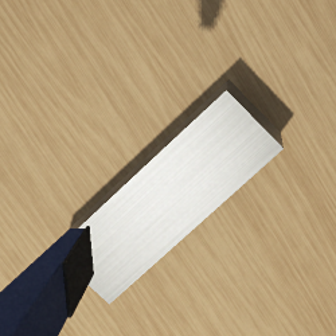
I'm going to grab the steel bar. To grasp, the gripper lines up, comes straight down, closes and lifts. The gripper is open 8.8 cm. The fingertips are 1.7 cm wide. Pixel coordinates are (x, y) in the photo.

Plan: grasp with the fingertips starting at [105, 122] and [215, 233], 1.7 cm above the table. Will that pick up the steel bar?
Yes
